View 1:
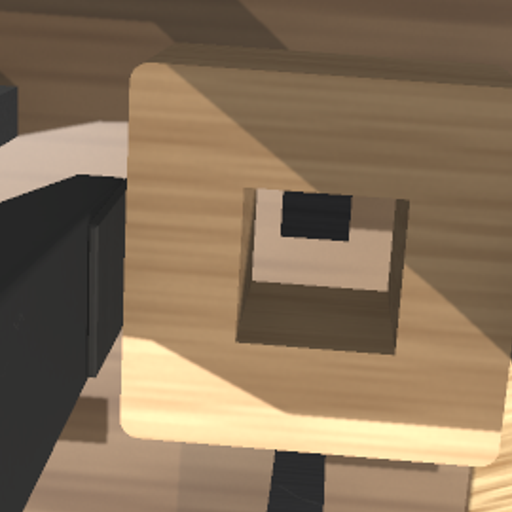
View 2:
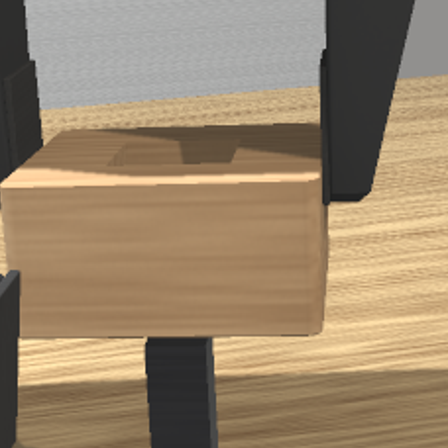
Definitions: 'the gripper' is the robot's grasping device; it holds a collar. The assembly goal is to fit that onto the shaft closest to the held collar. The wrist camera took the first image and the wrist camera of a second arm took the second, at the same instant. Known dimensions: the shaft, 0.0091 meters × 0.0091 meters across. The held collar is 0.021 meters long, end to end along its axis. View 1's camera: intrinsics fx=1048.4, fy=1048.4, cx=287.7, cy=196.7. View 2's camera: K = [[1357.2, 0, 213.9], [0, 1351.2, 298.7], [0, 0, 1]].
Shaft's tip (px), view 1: (316, 206)
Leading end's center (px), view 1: (324, 220)
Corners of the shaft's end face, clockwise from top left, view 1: (284, 169), (354, 175), (348, 241), (280, 236)
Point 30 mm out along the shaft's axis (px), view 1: (308, 278)
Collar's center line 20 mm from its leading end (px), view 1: (321, 269)
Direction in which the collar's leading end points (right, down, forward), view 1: [0.05, -0.24, 0.97]
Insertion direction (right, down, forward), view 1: [0.05, -0.24, 0.97]
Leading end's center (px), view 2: (183, 291)
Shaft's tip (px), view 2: (178, 335)
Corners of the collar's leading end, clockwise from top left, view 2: (72, 256), (329, 251), (322, 336), (10, 340)
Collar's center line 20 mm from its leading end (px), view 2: (176, 159)
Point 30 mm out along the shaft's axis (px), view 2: (166, 138)
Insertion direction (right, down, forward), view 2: [0.05, 0.95, 0.30]
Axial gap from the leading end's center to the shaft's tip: 6.9 mm
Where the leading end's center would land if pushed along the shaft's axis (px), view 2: (186, 335)
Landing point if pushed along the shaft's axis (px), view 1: (325, 206)

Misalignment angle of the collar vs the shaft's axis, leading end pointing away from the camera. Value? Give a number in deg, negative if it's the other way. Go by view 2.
0

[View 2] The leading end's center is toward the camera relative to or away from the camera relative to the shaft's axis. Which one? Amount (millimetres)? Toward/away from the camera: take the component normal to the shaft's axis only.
Toward, 0.2 mm

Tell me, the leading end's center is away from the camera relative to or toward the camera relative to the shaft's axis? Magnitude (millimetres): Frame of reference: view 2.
Toward, 0.2 mm
